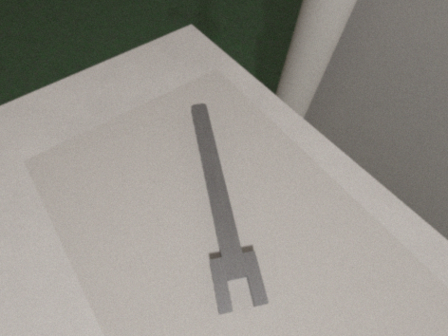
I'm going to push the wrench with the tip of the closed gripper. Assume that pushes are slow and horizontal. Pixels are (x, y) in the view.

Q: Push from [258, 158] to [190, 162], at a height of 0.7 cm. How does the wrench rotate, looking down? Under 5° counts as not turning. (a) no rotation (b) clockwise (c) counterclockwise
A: c
